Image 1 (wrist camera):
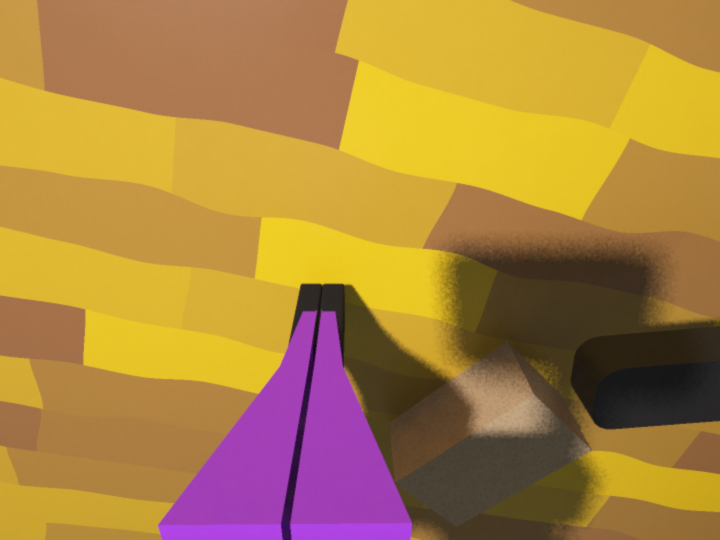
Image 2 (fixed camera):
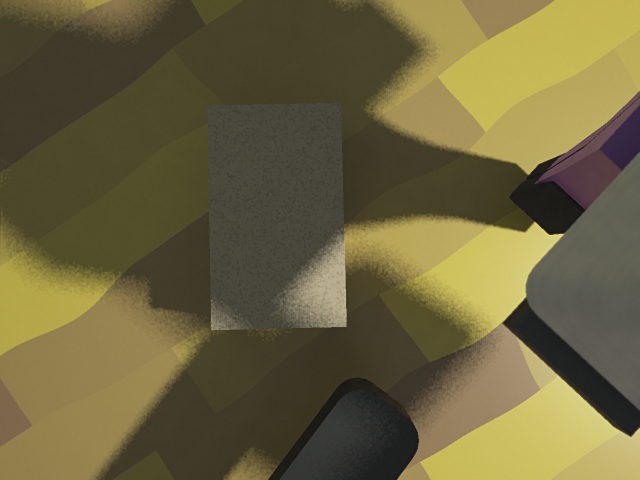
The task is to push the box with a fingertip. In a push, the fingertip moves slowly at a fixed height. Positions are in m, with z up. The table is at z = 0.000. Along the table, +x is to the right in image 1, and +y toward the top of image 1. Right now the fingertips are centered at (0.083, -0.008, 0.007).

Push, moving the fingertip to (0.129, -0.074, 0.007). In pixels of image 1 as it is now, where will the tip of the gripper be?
(440, 437)

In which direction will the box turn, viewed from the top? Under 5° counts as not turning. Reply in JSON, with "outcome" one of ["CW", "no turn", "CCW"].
{"outcome": "CCW"}

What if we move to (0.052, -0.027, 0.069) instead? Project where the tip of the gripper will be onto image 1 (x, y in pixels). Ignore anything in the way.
(190, 501)
